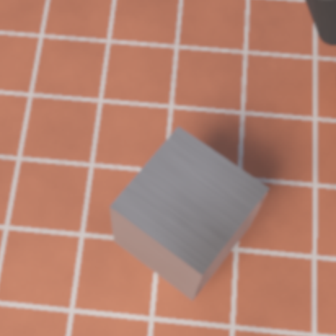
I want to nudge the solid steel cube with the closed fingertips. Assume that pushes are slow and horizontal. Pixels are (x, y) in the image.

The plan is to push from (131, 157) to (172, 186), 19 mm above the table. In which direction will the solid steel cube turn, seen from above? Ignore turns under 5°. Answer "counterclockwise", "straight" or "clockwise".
clockwise
